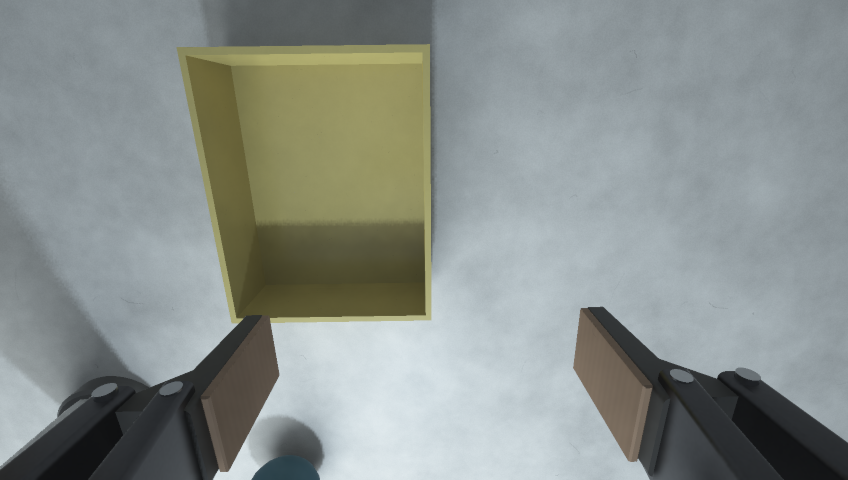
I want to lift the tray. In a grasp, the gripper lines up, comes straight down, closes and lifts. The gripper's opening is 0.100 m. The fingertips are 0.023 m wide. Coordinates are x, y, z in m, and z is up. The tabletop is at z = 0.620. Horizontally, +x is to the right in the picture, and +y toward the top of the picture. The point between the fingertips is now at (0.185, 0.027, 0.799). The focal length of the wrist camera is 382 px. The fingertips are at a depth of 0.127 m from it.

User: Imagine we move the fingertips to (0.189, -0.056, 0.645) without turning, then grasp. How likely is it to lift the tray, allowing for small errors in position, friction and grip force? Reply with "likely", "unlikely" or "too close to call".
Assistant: unlikely
